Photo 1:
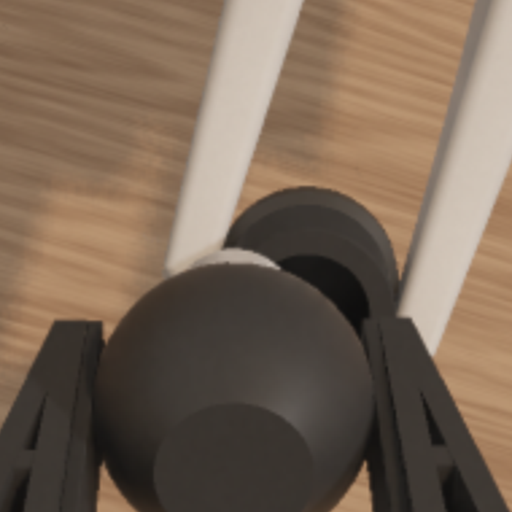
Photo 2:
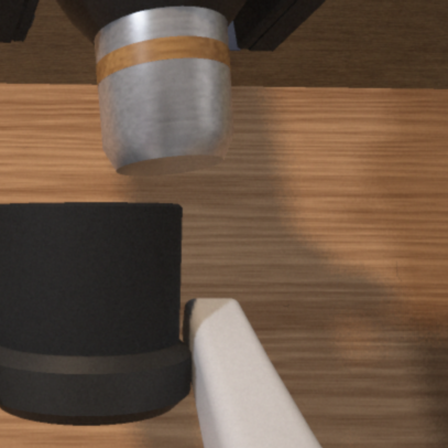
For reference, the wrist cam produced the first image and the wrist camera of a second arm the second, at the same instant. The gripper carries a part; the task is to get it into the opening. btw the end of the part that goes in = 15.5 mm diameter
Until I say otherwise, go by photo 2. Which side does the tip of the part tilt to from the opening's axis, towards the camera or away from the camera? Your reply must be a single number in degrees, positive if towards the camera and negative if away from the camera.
5
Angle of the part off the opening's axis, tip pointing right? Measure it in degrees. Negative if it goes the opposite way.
5
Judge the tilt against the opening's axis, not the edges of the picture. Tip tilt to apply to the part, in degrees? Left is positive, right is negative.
+5°
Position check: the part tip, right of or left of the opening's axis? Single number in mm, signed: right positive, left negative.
9.9
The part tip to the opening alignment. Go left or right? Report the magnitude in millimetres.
9.9 mm left
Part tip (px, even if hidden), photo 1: (232, 300)
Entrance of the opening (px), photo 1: (307, 315)
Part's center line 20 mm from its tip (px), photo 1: (233, 363)
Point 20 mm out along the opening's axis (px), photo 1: (308, 360)
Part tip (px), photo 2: (169, 166)
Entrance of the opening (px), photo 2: (86, 204)
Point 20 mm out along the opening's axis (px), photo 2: (85, 27)
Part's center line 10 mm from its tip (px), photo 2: (163, 80)
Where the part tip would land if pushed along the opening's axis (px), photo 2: (168, 204)
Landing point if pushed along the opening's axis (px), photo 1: (234, 291)
